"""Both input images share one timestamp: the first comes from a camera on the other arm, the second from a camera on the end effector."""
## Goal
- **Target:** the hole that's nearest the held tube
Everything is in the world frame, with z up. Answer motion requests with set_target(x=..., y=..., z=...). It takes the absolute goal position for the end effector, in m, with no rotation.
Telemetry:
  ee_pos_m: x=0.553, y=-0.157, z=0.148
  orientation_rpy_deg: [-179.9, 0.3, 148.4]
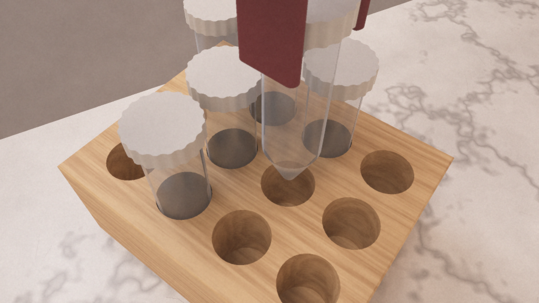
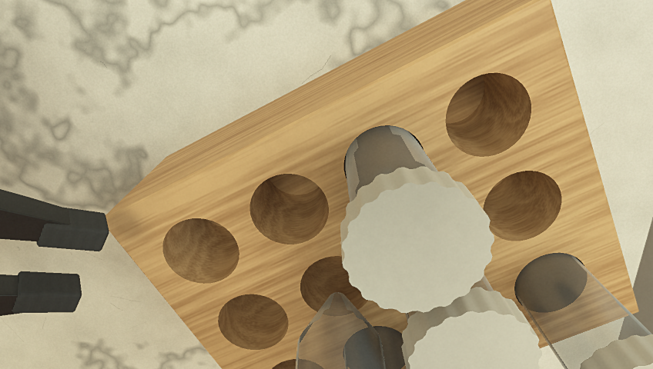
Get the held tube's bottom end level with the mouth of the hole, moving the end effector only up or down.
set_target(x=0.553, y=-0.157, z=0.141)

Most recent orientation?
[-179.9, 0.3, 148.4]
